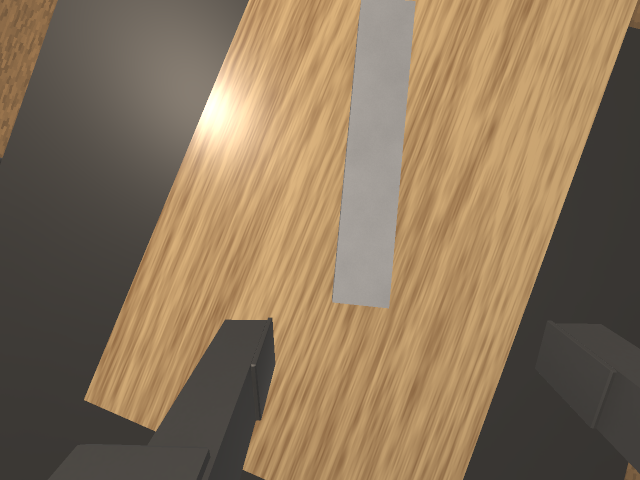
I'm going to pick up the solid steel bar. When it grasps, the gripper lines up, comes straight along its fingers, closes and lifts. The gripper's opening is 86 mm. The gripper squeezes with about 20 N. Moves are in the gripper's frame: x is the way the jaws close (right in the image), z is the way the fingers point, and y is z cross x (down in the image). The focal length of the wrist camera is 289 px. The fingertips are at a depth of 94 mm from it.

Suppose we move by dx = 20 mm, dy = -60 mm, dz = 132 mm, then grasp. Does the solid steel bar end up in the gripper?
Yes

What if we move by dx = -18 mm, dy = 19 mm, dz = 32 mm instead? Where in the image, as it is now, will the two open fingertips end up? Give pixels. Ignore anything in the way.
(250, 331) and (440, 333)

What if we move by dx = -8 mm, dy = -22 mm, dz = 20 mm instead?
(258, 258) and (492, 259)

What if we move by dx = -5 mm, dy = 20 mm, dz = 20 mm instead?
(273, 351) and (482, 354)

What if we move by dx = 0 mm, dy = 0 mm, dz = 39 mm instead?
(289, 287) and (479, 288)

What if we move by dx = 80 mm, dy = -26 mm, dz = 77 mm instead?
(441, 215) and (602, 215)

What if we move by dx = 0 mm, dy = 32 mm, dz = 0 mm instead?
(279, 415) and (520, 420)

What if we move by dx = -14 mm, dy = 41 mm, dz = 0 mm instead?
(242, 433) and (476, 438)

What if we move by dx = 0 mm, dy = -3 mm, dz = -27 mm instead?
(252, 398) and (623, 406)
